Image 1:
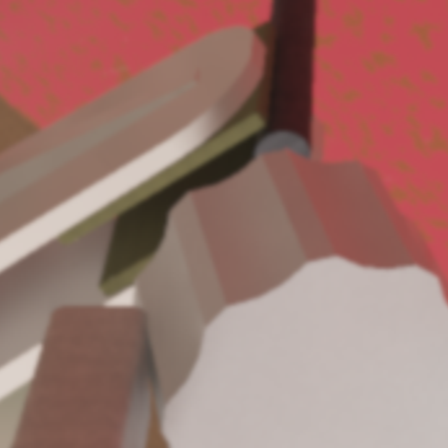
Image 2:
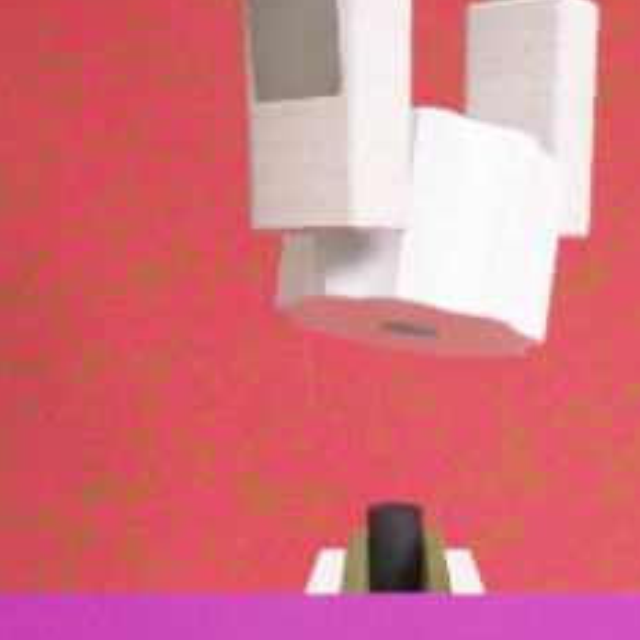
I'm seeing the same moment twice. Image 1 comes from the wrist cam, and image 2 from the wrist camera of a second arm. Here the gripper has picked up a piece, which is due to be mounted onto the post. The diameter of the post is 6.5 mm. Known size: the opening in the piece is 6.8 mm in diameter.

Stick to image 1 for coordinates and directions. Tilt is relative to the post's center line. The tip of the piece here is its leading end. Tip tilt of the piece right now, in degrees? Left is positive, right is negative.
+16°
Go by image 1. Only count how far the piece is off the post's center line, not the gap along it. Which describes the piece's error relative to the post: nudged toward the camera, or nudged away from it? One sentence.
It's nudged away from the camera.
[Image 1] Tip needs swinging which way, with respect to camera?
Toward the camera.
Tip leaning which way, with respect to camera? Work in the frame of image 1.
Away from the camera.
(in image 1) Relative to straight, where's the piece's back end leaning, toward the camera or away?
It's leaning toward the camera.
